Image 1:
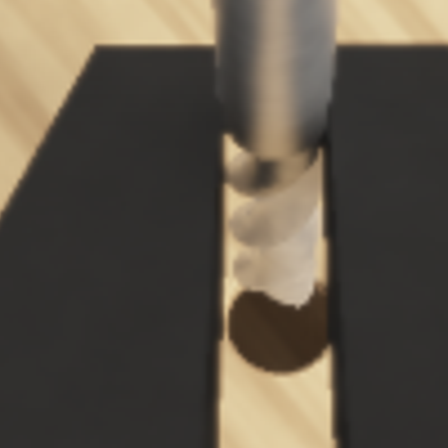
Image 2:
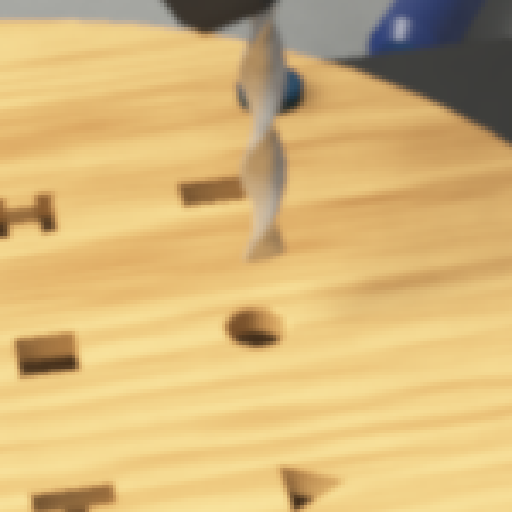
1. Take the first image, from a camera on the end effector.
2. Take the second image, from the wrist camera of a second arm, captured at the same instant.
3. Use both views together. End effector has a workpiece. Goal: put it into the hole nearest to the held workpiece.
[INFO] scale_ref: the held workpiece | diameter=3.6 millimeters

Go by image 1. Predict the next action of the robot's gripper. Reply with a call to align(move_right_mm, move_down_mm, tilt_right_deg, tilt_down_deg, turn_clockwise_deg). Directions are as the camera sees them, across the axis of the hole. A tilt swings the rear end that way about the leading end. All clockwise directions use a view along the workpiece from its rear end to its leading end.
align(0.3, 0.6, 0, 0, 0)
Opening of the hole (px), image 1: [280, 317]
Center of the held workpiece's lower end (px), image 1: [274, 276]
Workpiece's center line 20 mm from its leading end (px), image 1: [274, 172]
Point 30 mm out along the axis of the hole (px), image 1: [281, 170]
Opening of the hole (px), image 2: [257, 326]
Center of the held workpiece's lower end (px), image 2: [264, 254]
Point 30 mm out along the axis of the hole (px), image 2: [253, 0]
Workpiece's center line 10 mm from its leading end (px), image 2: [263, 148]
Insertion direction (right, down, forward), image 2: [0.05, 0.76, 0.64]
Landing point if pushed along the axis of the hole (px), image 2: [264, 326]
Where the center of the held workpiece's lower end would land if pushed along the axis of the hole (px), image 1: [274, 305]
